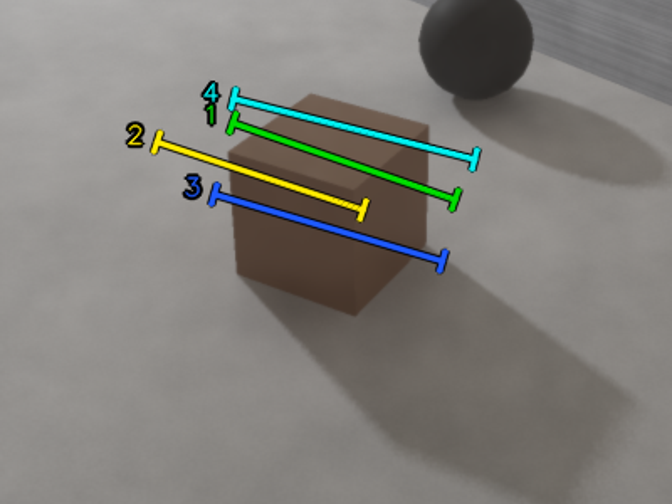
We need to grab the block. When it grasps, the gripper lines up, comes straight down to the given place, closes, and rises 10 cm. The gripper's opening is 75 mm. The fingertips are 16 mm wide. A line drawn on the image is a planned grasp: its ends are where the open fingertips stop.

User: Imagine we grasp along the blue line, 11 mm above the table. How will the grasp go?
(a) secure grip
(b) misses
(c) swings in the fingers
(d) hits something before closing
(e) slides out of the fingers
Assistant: a
